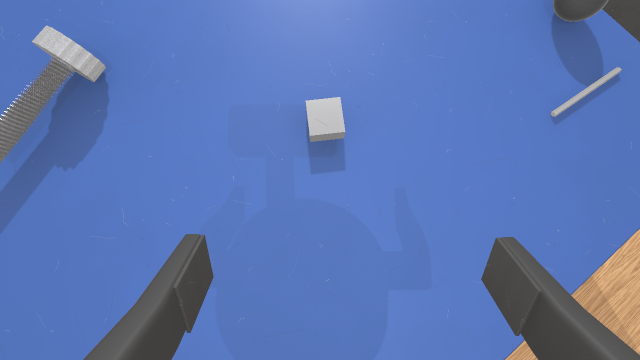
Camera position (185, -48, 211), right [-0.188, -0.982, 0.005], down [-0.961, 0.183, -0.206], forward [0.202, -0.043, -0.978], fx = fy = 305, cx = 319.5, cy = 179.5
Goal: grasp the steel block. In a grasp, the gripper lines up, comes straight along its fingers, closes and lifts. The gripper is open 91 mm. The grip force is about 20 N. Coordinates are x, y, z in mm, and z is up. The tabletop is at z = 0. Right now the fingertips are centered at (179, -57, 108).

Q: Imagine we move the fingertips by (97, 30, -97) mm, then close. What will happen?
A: A finger hits the steel block on the way in.
